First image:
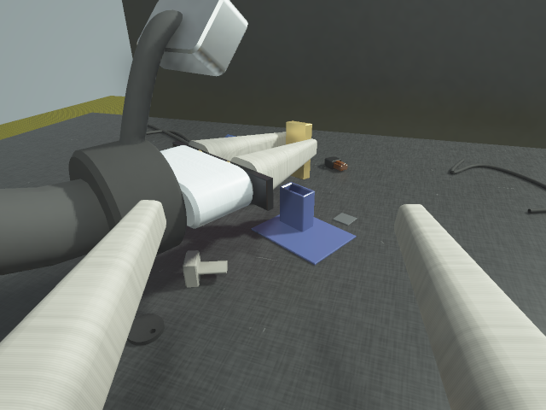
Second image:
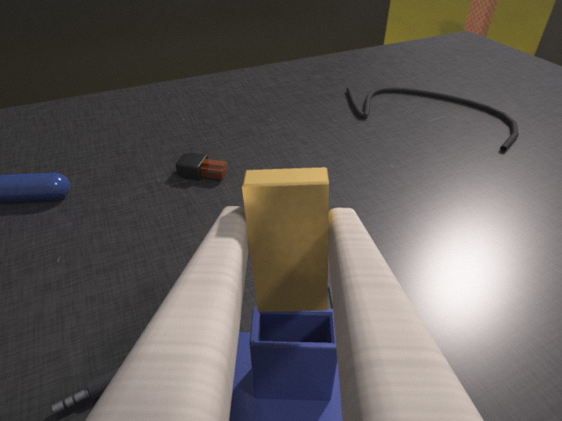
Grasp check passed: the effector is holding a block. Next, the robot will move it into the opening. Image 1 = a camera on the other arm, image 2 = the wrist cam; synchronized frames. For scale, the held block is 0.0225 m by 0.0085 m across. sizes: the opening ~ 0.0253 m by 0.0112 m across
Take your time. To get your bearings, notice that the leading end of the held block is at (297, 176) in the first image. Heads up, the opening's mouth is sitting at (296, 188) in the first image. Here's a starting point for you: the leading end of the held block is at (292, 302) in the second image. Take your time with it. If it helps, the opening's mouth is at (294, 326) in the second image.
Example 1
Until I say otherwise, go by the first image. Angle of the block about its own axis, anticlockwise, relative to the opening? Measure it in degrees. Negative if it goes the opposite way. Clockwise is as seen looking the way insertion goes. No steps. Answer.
0

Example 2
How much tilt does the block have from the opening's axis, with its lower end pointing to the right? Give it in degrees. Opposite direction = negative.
-1

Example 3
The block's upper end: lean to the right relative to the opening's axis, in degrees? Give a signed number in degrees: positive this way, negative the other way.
1

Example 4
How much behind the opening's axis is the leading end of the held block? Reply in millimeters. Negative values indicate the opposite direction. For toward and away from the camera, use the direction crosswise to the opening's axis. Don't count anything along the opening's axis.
1.4

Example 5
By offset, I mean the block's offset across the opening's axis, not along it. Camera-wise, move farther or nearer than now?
Nearer

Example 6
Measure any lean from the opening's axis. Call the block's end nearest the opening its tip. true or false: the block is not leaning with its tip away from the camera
true

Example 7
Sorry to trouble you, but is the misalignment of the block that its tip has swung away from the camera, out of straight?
No
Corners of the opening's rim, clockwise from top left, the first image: (283, 186), (291, 183), (311, 191), (303, 194)
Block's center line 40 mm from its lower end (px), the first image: (298, 132)
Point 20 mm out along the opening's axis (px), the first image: (297, 168)
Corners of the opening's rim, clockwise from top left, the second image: (259, 312), (329, 313), (331, 341), (257, 339)
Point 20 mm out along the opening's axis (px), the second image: (296, 289)
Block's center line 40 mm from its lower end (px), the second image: (286, 202)
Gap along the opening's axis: 12.1 mm
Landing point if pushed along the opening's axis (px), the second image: (292, 323)
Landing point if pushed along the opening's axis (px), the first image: (296, 188)

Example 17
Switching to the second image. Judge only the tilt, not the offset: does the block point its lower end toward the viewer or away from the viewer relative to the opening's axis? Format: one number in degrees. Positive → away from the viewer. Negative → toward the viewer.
-5

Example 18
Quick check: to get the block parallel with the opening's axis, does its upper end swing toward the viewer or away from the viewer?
Toward

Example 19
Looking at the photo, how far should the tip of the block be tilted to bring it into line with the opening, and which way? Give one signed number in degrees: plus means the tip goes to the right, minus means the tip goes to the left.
-3°

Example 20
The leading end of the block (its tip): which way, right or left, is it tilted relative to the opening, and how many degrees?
Right, 3°
